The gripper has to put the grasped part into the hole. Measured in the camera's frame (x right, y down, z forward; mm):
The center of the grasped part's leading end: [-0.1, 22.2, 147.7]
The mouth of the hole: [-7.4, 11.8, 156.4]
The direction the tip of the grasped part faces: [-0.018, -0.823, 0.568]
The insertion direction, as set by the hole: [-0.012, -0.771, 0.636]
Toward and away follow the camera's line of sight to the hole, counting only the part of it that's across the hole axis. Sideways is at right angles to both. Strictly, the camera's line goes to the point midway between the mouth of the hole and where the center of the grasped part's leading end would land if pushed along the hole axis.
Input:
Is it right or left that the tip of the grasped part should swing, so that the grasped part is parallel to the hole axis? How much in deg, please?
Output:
0°

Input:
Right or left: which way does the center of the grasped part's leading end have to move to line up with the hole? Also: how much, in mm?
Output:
7 mm left

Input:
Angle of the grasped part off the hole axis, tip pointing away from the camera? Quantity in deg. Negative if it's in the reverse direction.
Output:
-5

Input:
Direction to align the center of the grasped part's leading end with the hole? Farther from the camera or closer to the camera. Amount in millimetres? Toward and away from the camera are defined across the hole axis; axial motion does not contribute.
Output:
0 mm
